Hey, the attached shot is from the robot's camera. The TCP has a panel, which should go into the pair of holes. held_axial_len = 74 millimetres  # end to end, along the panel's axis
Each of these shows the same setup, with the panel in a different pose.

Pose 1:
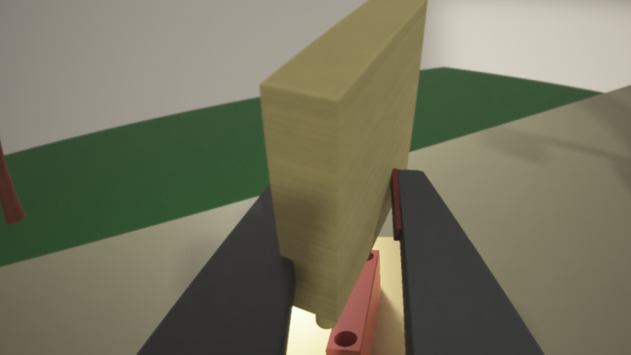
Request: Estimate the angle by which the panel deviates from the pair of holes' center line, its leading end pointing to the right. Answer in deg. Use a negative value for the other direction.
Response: -4

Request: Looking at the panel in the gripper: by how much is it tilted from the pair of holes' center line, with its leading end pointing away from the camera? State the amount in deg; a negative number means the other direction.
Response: +18

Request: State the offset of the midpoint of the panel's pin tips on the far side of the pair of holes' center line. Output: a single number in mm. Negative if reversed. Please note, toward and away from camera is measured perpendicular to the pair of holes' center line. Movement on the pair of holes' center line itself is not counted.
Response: 0

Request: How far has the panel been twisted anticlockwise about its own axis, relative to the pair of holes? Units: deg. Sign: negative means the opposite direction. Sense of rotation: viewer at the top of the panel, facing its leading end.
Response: -13

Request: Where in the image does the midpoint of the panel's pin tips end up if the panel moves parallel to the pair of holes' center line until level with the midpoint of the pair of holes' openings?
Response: (356, 292)

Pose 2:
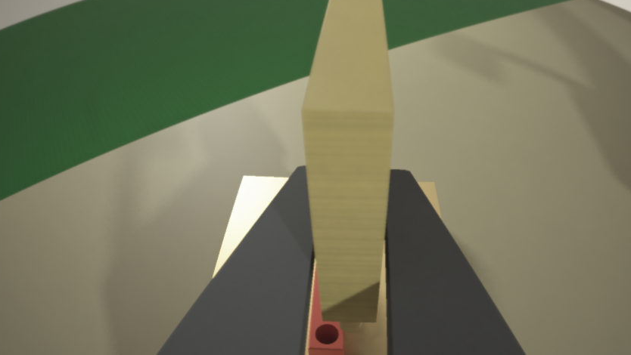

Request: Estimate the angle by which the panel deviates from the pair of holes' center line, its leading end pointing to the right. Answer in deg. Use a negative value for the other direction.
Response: +2

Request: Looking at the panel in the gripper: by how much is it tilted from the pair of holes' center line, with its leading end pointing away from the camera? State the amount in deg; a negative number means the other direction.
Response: +2

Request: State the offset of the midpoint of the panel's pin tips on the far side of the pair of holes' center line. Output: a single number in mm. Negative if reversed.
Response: +3

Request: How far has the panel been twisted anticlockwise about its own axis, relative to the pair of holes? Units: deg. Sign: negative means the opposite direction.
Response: -1

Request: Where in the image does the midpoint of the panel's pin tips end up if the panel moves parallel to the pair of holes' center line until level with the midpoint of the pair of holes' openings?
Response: (352, 265)

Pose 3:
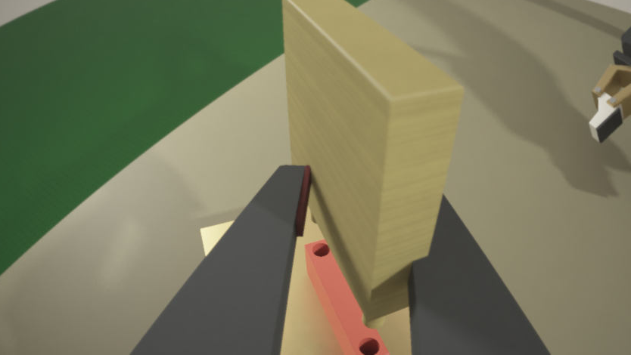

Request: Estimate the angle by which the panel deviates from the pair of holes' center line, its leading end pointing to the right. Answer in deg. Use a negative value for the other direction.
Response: 0

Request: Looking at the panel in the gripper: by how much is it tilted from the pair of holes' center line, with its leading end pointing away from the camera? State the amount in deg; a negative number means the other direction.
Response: -1

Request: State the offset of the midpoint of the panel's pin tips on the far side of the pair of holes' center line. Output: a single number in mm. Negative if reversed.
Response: 0

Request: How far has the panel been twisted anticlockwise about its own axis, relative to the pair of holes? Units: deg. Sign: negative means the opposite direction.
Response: 0

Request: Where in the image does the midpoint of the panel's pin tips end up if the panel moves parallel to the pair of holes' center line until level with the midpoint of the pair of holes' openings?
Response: (343, 294)

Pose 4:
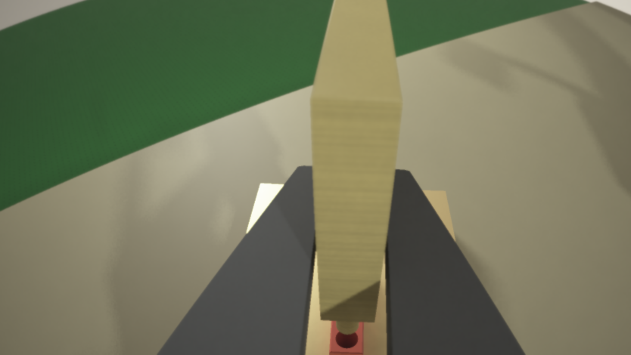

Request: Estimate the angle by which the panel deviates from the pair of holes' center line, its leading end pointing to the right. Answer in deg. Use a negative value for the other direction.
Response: 0

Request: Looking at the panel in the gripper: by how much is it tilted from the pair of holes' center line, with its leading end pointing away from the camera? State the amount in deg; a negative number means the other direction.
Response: 0

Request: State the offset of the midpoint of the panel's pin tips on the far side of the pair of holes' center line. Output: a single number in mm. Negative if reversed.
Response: 0

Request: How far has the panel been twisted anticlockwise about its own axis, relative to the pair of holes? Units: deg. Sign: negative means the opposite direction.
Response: 0

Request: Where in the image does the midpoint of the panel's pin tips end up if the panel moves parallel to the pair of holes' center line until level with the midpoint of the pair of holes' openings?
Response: (349, 280)

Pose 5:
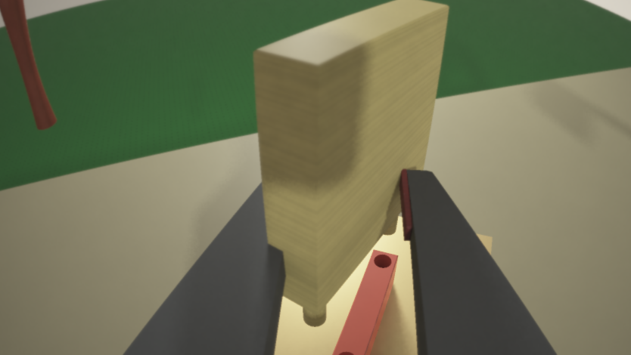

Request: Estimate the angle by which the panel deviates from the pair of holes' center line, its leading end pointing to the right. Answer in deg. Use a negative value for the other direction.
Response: -1

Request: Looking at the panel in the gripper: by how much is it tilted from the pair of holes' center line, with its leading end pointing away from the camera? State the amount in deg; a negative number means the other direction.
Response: -3

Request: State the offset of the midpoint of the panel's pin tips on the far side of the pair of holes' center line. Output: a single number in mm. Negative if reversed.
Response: +1

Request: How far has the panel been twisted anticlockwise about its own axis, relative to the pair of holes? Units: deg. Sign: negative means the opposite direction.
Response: -13

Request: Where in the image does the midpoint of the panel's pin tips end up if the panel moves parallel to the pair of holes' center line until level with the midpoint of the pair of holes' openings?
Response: (352, 303)

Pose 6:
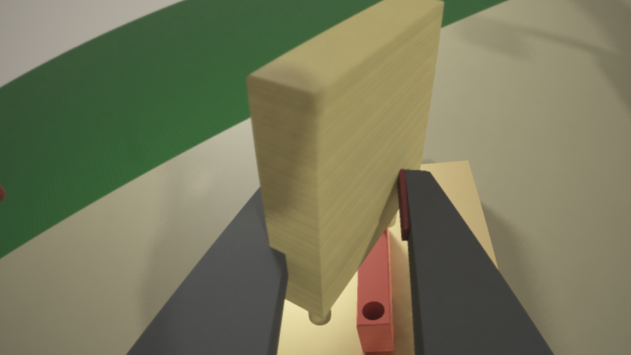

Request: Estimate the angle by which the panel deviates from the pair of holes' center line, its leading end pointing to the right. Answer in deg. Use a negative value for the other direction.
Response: -9

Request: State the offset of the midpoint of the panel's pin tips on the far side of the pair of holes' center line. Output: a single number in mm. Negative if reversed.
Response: -5

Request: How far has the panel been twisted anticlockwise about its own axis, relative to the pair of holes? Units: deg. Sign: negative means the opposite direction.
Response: -27

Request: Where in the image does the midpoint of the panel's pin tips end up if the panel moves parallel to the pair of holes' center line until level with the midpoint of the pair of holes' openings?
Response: (357, 269)

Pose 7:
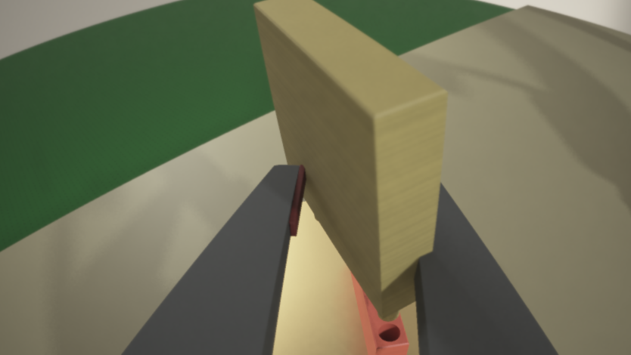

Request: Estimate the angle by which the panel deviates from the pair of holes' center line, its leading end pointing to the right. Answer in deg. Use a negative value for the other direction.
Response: +5

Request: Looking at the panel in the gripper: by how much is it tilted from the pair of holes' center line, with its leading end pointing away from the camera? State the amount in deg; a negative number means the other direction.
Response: +8

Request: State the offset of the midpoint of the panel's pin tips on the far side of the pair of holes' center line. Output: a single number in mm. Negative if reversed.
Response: -1

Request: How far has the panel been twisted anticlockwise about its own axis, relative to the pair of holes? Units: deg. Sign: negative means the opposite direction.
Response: +19

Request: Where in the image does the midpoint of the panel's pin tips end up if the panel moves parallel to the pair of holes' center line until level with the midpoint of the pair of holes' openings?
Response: (352, 279)

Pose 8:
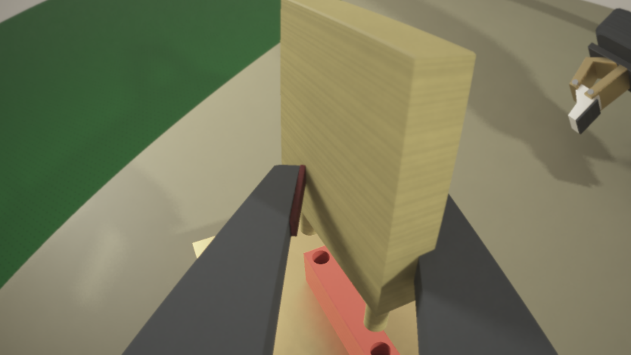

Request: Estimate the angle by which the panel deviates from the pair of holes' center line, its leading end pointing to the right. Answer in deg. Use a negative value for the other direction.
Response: -2

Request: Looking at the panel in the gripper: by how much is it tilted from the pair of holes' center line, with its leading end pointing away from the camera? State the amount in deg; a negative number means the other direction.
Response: -8

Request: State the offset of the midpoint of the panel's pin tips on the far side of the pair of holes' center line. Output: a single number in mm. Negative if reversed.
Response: -2

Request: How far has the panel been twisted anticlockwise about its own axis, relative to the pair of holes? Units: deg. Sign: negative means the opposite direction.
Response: 0

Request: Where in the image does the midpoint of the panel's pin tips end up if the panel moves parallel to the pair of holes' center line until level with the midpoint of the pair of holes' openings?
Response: (338, 305)
